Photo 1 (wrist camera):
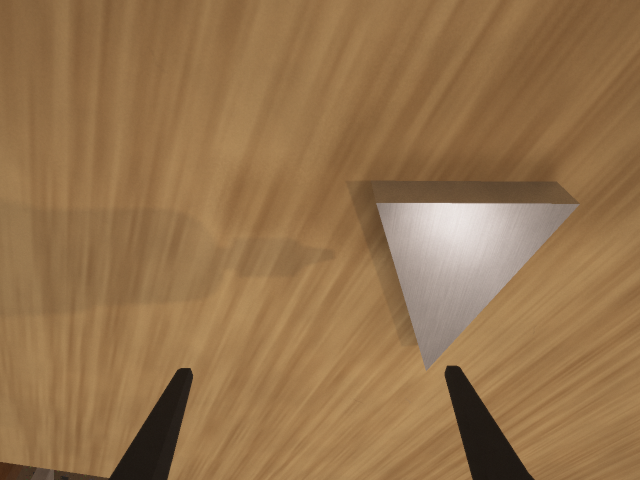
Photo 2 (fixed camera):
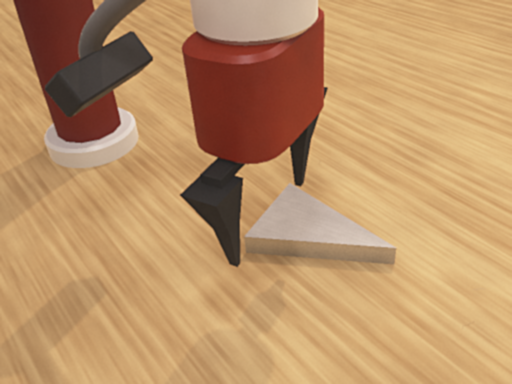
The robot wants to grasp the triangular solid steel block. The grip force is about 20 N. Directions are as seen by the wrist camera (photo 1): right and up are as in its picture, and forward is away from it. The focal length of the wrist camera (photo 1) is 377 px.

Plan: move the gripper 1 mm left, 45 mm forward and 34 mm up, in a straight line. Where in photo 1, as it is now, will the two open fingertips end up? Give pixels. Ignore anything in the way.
[225, 257] and [410, 256]

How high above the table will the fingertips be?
4 mm

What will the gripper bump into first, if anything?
The triangular solid steel block
